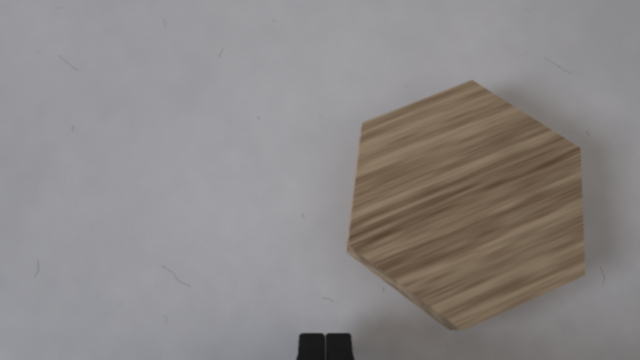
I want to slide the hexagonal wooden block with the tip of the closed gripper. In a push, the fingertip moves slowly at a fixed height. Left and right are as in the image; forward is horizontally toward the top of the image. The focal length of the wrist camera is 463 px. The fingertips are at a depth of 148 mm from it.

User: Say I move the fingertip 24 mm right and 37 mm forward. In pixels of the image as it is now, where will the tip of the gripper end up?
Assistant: [393, 236]

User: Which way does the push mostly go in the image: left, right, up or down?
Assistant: up

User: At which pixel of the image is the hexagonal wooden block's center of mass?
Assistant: [460, 201]

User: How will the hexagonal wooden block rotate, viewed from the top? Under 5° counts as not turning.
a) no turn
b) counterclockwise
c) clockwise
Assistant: c
